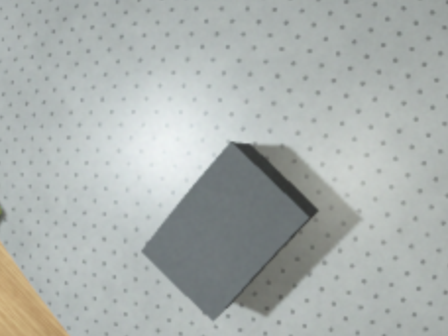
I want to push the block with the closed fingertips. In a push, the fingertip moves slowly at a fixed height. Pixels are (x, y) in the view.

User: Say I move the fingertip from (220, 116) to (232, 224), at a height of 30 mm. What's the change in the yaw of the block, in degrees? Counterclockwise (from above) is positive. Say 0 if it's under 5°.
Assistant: -20
